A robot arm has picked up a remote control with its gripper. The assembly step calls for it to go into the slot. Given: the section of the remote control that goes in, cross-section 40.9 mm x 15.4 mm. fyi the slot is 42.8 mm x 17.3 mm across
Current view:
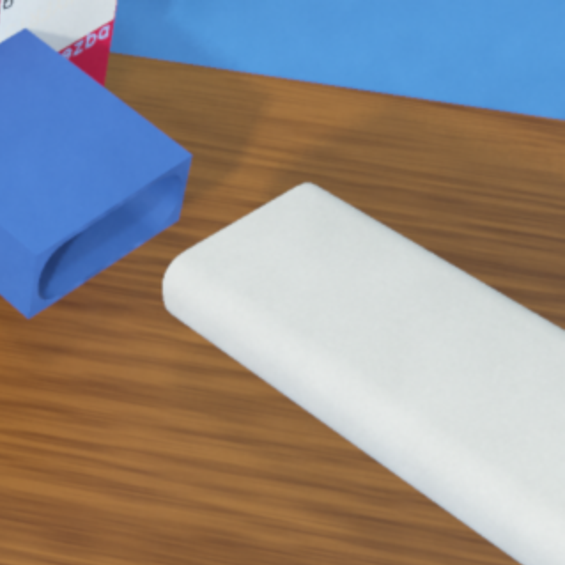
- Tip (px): (242, 248)
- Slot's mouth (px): (110, 237)
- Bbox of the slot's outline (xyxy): [38, 174, 181, 299]
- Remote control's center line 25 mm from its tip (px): (327, 303)
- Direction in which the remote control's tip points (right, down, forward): [-0.49, -0.49, 0.72]
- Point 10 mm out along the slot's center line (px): (143, 263)
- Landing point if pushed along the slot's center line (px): (134, 163)
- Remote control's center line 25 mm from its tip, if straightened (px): (336, 322)
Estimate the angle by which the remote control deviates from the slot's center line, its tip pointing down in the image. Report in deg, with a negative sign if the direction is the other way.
4
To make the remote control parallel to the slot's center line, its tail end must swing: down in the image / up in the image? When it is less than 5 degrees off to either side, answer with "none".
none
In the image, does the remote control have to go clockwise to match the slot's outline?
Yes.
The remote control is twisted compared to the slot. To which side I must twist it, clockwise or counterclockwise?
Clockwise
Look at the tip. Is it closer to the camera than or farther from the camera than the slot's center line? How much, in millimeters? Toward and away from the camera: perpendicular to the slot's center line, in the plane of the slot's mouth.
13.5 mm closer
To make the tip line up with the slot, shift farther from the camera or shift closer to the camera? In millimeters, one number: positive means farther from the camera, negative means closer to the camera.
13.5
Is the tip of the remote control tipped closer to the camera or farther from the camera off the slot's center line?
Farther
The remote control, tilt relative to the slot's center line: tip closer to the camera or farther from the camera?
Farther
